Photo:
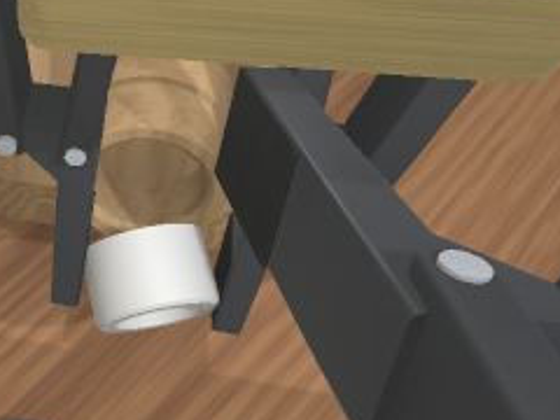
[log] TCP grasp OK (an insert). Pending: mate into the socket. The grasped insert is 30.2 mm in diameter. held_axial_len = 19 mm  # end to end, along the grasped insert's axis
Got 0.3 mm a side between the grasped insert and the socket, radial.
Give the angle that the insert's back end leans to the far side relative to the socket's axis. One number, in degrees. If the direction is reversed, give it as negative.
29
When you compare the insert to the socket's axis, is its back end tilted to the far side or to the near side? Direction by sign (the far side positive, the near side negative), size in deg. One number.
29
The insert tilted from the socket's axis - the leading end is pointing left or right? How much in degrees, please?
left, 18°
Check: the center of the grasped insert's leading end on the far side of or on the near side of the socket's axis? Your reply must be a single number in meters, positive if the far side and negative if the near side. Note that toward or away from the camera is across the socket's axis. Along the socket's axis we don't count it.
0.004
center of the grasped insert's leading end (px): (140, 243)
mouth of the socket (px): (145, 188)
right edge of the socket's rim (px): (206, 194)
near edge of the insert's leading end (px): (152, 226)
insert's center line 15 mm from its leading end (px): (154, 301)
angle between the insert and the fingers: 117°
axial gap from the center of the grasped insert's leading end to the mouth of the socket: 0.016 m
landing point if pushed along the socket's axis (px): (143, 199)
